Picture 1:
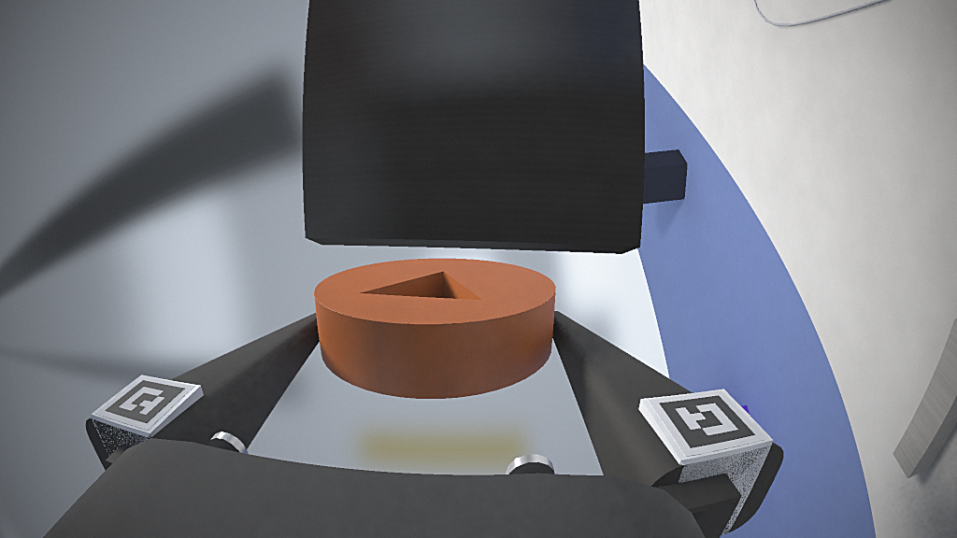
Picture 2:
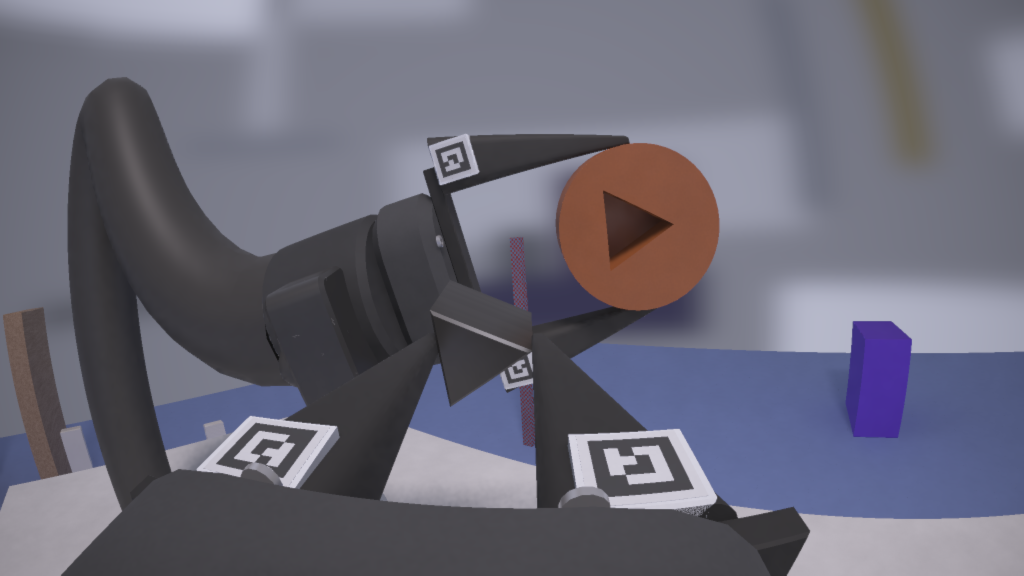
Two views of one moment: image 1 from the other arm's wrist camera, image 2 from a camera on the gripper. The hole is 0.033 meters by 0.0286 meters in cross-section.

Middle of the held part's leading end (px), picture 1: [475, 235]
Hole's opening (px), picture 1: [428, 286]
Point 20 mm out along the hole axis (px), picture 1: [426, 214]
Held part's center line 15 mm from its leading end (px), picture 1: [476, 95]
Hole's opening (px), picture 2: [629, 228]
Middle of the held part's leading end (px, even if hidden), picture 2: [481, 317]
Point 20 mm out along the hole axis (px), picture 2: [643, 235]
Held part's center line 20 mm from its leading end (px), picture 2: [476, 338]
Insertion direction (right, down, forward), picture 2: [0.04, -0.26, 0.97]
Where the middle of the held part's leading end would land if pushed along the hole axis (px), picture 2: [487, 299]
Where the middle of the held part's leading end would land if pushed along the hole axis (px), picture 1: [474, 421]
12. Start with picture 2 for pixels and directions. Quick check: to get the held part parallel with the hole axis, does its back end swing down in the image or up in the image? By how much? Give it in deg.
0°
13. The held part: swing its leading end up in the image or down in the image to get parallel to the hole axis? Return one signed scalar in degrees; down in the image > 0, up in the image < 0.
0
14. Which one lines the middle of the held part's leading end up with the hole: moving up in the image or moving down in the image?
Up
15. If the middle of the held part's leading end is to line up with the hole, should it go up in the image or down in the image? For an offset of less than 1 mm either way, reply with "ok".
Up
